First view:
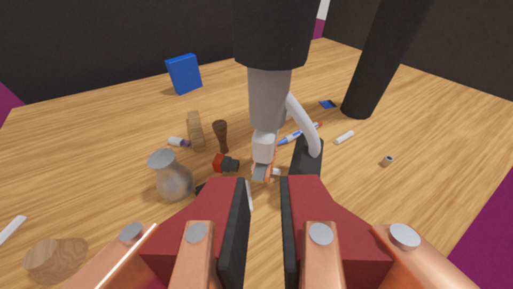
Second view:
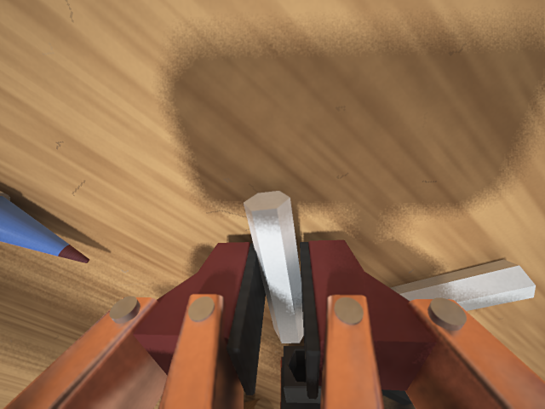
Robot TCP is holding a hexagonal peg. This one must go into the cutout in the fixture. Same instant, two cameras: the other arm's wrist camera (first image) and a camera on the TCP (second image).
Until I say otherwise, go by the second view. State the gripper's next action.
Tilt the hexagonal peg's tail end 3° right and 4° closer to the camera, pivoting on its tip. Move the hexagonal peg 3.3 mm right and 1.9 mm closer to the camera. Then slide it straight in.
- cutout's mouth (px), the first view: (238, 166)
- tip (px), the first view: (251, 167)
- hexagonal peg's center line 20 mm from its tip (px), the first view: (264, 169)
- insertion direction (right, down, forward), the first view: [-0.98, -0.15, 0.15]
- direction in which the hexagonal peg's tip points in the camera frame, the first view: [-0.98, -0.17, 0.05]
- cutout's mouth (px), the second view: (303, 364)
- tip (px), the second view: (290, 328)
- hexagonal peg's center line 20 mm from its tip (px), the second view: (281, 282)
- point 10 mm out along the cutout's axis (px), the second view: (302, 350)
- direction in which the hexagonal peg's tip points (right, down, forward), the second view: [0.16, 0.89, 0.43]
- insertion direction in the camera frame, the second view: [0.11, 0.86, 0.50]
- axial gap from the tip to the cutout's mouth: 20.6 mm
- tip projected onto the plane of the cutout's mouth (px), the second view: (294, 359)
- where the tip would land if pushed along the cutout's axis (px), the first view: (239, 165)
